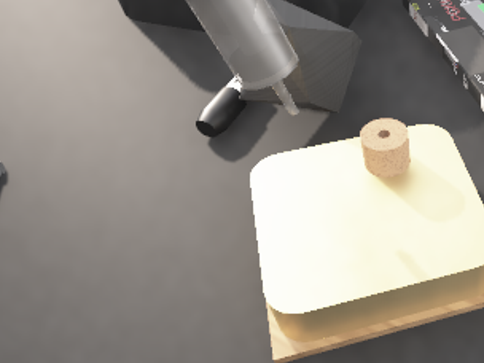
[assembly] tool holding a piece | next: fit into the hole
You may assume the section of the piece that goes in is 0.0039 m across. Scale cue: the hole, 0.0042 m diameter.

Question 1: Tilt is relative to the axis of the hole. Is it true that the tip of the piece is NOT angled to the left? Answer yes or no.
yes
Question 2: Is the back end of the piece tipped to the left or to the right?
left
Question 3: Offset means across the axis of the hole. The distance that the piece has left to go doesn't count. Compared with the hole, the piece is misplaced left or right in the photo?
Left
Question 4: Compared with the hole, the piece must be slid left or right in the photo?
Right
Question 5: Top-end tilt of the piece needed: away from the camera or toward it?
The top end needs tilting 9° toward the camera.
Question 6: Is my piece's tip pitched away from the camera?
No.
